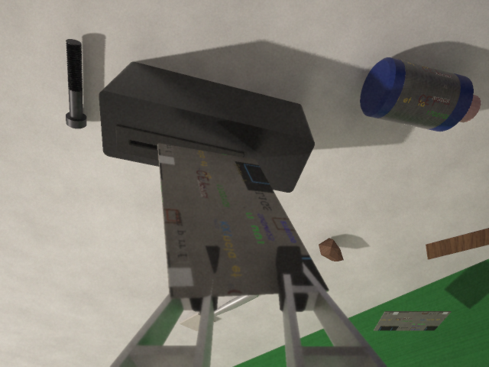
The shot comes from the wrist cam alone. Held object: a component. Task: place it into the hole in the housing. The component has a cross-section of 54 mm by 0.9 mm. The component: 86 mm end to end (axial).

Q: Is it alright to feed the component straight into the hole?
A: Not yet. Tilt the component's tail end 14.6° left and 6.2° away from the camera, pivoting on its tip. Roll it 5.7° counterclockwise, as seen from its tail end. Shift the component 15 mm left and 11 mm away from the camera. Then guide it straight in.
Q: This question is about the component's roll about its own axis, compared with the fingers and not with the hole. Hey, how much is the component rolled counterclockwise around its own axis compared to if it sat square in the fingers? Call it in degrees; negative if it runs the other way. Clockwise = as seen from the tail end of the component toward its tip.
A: -20.0
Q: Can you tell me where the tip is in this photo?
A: x=210, y=152
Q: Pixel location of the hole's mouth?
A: x=180, y=152
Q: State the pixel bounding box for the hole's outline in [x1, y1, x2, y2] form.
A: [130, 140, 228, 164]
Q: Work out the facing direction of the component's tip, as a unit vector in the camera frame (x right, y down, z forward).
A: [-0.27, -0.60, 0.75]
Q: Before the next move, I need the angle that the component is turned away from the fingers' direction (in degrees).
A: 15.9°
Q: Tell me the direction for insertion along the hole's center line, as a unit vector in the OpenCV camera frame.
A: [0.00, -0.64, 0.77]
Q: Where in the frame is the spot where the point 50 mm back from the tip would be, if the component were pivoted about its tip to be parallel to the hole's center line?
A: x=197, y=220
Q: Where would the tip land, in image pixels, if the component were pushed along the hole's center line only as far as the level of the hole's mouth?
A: x=211, y=144
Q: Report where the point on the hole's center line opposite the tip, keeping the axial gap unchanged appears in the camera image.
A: x=178, y=160
